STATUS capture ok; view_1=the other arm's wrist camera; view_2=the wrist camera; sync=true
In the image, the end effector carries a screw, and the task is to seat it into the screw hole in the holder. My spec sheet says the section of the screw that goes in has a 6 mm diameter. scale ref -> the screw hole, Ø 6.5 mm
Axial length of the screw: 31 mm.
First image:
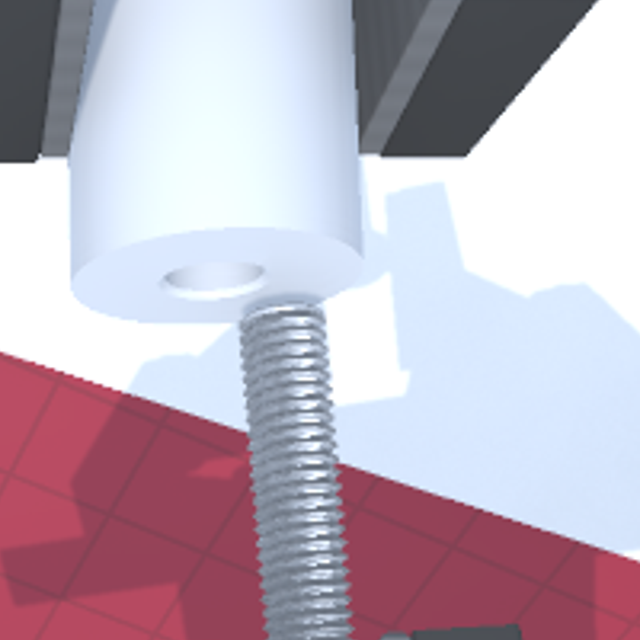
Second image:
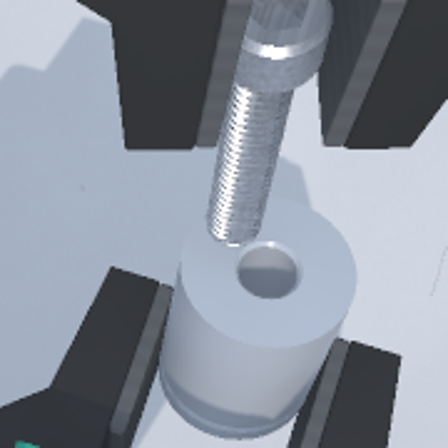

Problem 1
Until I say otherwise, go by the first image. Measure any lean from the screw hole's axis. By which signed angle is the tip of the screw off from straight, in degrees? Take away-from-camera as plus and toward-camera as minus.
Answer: +2.1°

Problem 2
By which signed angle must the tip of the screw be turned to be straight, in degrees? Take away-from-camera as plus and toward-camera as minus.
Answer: -2.1°

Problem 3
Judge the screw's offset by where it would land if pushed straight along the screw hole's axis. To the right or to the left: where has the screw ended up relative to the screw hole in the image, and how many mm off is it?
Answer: To the right, 4.3 mm

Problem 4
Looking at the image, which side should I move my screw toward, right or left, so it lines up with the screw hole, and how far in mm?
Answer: Left, 4.3 mm

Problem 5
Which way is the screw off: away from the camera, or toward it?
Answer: away

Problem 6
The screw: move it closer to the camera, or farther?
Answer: Closer

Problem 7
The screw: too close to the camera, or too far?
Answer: Too far

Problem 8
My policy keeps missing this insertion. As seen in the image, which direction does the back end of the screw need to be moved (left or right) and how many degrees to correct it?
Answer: Left, 2.6 degrees

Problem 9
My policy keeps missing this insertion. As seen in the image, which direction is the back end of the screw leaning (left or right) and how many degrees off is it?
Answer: Right, 2.6 degrees
